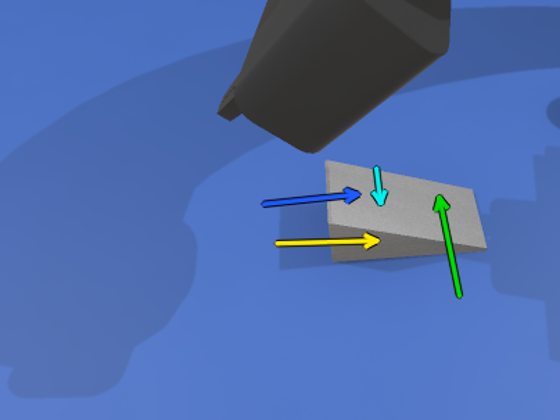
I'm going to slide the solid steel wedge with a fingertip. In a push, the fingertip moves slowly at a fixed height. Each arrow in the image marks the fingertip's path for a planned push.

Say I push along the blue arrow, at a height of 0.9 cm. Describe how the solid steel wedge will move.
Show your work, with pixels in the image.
The push goes from (264, 204) to (357, 194).
In the image, it goes mostly right.
The center of mass is at (384, 214). Projected to the push's height, it's at (383, 219).
The push's line passes above the center of mass.
Pushing right, above the center of mass, turns it clockwise.
Answer: It slides, and turns clockwise by about 20° (seen from above).
